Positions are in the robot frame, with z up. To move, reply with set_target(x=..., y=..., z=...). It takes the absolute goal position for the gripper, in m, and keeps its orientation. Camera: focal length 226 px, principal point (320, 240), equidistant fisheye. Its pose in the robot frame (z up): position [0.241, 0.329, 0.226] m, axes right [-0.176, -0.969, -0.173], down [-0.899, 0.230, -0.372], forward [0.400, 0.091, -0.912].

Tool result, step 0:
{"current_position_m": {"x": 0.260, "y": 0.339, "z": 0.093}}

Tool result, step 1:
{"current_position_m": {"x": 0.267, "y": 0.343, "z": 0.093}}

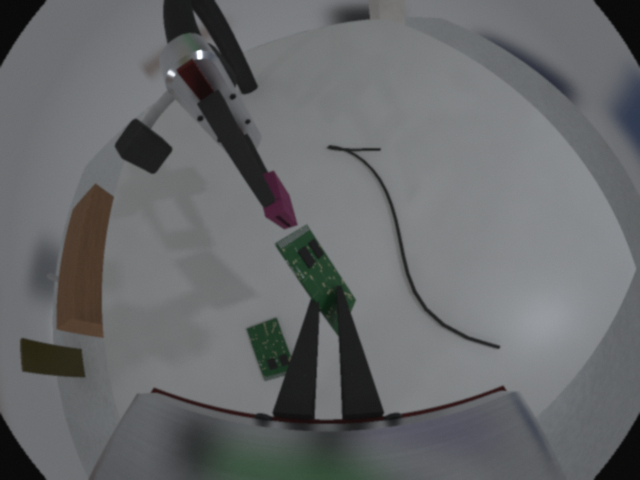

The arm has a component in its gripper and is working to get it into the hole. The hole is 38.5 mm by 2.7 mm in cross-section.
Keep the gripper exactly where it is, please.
set_target(x=0.267, y=0.343, z=0.093)
